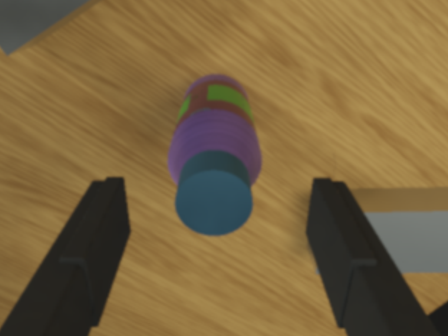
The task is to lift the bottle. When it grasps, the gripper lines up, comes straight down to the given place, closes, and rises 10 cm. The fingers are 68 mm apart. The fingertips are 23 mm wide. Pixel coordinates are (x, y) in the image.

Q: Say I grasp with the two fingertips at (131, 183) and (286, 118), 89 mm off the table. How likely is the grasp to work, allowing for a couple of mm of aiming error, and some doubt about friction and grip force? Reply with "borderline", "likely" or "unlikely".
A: likely
